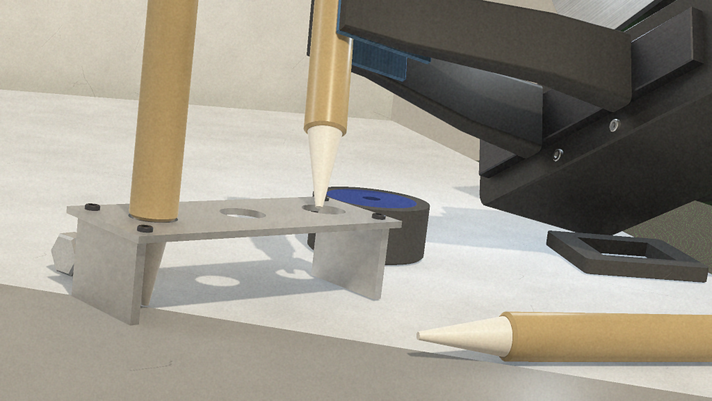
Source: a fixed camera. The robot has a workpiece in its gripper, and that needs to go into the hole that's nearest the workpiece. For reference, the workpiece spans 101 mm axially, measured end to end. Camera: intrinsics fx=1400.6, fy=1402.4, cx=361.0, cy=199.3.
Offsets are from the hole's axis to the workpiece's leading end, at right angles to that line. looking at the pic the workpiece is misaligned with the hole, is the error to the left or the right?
to the left
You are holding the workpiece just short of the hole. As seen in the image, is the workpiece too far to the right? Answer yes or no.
No
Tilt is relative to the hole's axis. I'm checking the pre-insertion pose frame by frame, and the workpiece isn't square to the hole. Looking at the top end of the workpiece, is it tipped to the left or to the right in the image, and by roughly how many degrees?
To the left, about 1.8°
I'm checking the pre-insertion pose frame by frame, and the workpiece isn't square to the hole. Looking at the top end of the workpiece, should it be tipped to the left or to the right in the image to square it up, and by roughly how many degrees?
To the right, about 1.8°
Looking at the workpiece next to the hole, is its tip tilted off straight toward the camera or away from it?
Its tip is tilted off toward the camera.
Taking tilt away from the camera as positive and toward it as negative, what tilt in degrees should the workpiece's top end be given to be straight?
-32.4°
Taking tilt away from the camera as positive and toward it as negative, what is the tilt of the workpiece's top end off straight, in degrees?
+32.4°
